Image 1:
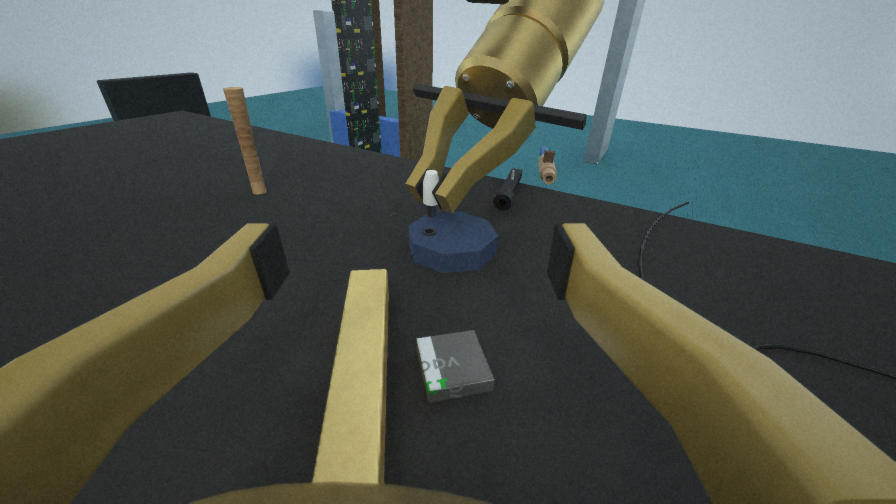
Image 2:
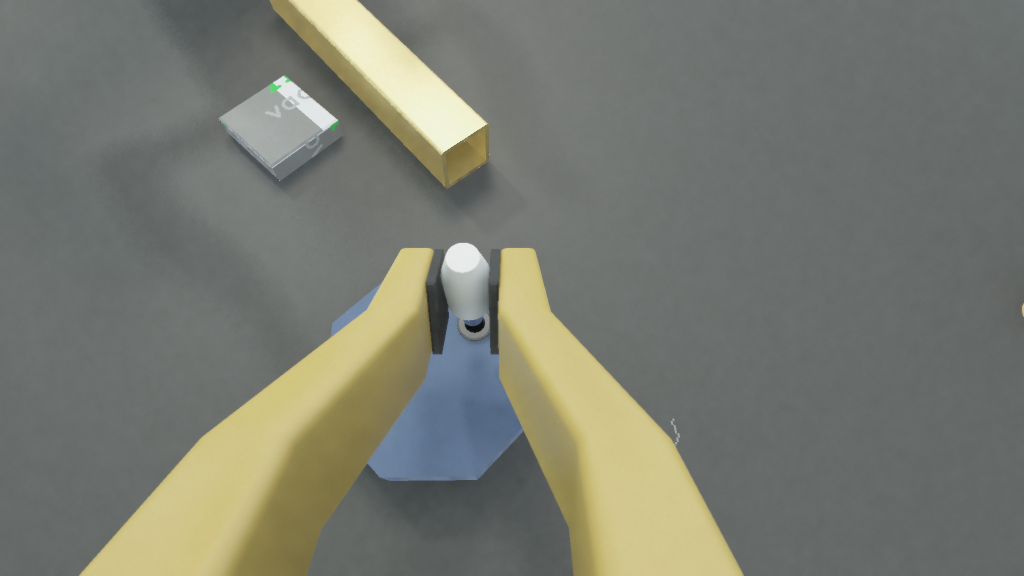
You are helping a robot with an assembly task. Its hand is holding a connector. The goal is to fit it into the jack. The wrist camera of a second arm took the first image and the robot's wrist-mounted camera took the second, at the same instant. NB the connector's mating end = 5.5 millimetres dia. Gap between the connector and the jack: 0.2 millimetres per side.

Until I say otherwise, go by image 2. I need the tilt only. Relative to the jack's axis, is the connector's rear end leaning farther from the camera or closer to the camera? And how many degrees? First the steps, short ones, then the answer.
If it were straight, the connector would be seen about 21° from end-on
It's seen about 24° from end-on
Its rear end leans 24 - 21 = 3° farther from the camera, so its tip points closer to the camera
Answer: 3° farther
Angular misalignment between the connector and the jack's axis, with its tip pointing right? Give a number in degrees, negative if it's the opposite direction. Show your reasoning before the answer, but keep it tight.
Tip at (473, 317)
30 mm back along its center line: (463, 261)
If it were straight, that would be at (468, 267)
The difference has a component of 4.5 px left
At about 4.76 px/mm, that's 4.5 / 4.76 = 0.9 mm
Its rear end leans asin(0.9 / 30) = 2° that way, so its tip points right
Answer: 2
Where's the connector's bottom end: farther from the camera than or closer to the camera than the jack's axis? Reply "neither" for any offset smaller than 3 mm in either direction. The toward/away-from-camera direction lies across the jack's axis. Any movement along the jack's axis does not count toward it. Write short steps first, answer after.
Image 2: tip at (473, 317), jack at (474, 323)
Image 1: tip at (431, 216), jack at (429, 231)
Let g be the gap along the axis, d the offset away from image 2's camera, and s the offset to the right in image 2
s ≈ -0.3 mm
In image 2 it looks 1.5 mm out along the axis: 0.34 g + 0.94 d = 1.5
In image 1 it looks 9.8 mm out along the axis: 0.88 g - 0.41 d + 0.24 s = 9.8
Solving: g = 10.2 mm, d = -2.1 mm
Answer: neither
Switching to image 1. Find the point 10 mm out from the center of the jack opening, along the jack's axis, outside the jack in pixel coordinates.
(429, 218)
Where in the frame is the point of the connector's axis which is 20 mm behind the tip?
(431, 189)
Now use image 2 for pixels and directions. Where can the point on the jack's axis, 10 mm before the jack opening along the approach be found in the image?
(473, 310)
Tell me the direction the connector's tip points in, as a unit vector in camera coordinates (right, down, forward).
[0.00, 0.45, 0.89]
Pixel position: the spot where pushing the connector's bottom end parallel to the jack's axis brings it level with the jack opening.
(474, 330)
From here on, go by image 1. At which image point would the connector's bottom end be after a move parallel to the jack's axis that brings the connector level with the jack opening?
(431, 230)
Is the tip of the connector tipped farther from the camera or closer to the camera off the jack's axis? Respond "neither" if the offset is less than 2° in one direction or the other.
farther
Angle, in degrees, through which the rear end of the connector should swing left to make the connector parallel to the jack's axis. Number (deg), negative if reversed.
0
